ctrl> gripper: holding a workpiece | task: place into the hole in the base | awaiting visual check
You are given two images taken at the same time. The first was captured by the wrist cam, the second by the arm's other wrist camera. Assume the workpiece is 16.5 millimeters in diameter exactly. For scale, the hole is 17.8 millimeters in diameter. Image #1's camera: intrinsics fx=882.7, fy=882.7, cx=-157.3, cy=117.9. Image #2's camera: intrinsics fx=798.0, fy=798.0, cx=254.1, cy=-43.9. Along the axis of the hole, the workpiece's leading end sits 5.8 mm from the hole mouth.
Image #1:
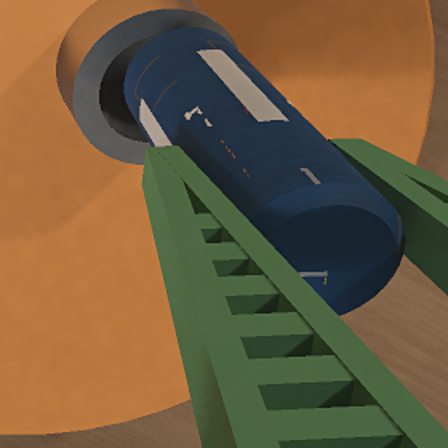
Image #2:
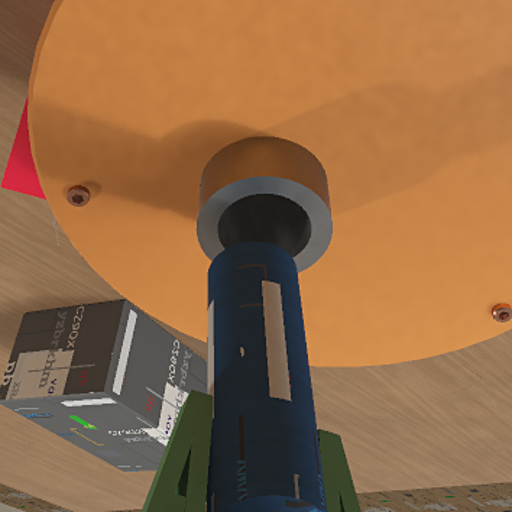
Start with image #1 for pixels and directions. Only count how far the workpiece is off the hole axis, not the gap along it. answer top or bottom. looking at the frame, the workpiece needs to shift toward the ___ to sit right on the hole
bottom
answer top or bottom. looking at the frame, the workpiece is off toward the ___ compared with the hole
top
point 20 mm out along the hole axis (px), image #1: (207, 148)
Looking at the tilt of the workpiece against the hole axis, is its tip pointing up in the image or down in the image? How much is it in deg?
1° up
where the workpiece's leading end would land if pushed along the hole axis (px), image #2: (252, 245)
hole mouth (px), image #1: (157, 89)
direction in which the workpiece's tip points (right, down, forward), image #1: [0.04, -0.43, 0.90]
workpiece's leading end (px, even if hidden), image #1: (179, 77)
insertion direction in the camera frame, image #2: [0.00, -0.43, 0.91]
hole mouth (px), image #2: (264, 230)
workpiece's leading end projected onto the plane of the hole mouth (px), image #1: (166, 62)
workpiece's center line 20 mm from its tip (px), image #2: (257, 365)
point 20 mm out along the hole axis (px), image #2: (266, 318)
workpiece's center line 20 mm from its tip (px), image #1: (227, 139)
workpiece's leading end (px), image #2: (252, 268)
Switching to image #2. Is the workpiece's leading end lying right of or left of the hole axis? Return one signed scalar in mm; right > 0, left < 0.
-2.4
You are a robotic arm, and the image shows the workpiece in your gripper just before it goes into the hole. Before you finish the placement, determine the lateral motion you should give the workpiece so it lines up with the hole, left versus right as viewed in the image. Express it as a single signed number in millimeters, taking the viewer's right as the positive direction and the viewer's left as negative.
+2.4 mm
